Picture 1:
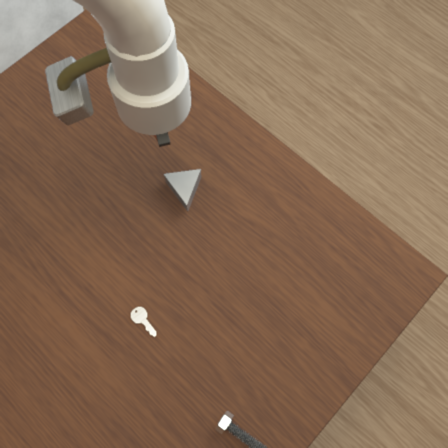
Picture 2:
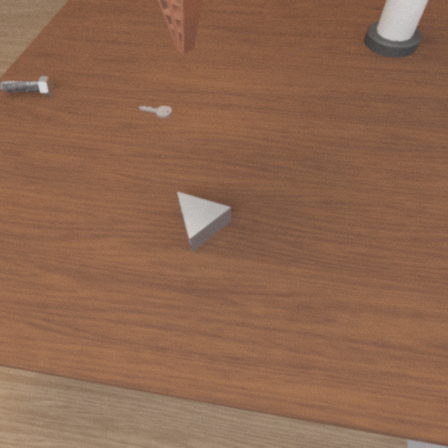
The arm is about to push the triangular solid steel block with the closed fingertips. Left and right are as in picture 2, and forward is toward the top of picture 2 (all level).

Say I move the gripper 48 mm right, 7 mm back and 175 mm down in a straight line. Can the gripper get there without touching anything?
Yes.
